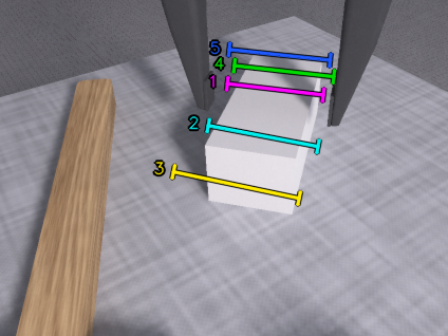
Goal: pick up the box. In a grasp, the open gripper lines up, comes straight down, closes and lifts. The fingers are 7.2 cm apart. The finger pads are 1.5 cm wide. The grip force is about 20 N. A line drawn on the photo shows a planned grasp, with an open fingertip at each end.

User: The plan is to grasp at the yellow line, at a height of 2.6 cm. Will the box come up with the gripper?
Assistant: No
